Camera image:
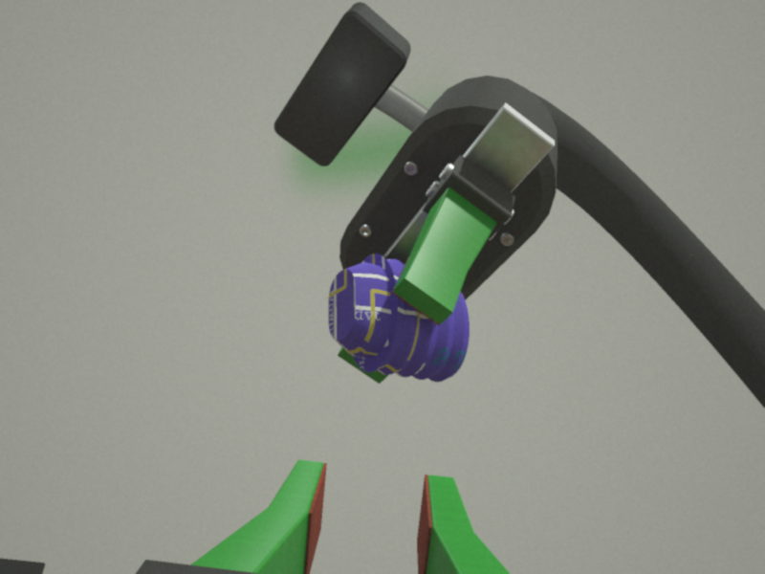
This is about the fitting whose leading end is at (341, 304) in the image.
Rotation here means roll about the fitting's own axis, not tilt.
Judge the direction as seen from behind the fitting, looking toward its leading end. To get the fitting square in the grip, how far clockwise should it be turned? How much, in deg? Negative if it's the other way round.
17
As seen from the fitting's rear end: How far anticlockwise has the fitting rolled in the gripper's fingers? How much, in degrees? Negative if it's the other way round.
17
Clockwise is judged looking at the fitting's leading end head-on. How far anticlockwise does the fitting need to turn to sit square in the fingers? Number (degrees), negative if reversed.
17
